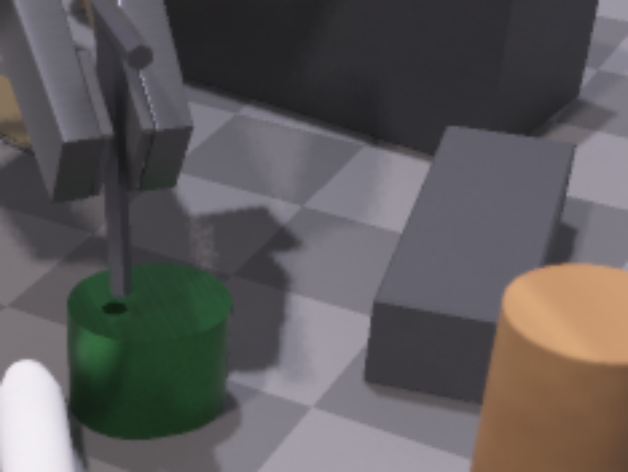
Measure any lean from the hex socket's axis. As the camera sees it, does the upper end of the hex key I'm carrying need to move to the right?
Yes
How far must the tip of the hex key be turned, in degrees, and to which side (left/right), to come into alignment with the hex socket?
3 degrees, left
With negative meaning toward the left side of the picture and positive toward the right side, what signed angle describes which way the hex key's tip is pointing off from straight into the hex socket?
+3°
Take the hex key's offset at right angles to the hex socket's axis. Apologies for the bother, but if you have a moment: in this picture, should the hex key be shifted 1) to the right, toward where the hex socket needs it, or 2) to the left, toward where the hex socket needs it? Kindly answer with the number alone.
2
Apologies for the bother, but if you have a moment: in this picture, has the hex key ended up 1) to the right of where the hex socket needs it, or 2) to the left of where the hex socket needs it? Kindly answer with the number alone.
1
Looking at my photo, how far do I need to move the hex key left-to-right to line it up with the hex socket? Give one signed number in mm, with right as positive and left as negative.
-1 mm
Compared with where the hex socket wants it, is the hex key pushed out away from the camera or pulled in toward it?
Pulled in
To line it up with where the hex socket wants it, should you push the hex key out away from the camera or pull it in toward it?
Push out
